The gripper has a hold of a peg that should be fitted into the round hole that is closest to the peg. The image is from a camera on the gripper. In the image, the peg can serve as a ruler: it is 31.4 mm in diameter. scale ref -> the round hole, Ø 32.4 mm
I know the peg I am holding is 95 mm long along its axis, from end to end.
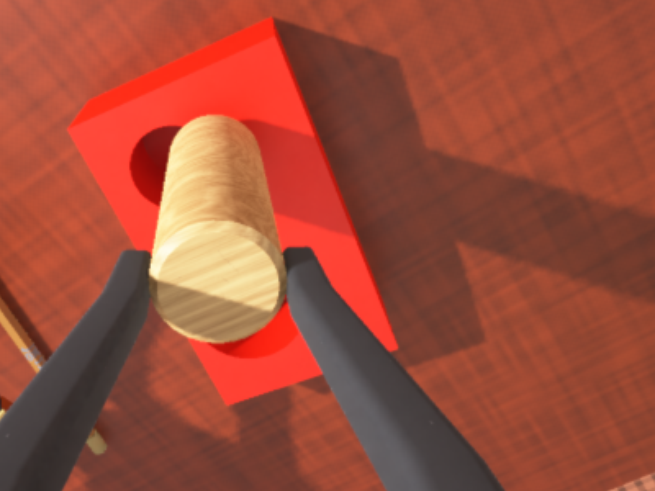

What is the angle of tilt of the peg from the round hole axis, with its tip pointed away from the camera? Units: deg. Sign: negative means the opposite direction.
3
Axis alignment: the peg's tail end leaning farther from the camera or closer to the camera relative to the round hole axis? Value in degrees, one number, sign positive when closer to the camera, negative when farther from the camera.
3
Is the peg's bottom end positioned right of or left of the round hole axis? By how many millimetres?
13.4 mm right
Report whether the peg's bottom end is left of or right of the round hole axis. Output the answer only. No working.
right
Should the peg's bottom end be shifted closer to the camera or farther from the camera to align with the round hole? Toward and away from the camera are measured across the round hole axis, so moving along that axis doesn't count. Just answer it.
farther
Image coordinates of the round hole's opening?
(174, 169)
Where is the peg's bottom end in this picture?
(215, 158)
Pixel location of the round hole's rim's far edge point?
(167, 209)
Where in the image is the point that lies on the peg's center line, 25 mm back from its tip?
(215, 183)
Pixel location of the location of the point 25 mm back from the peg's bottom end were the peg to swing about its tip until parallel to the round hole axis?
(211, 186)
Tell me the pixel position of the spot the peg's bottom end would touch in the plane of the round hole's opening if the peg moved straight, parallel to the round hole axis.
(216, 151)
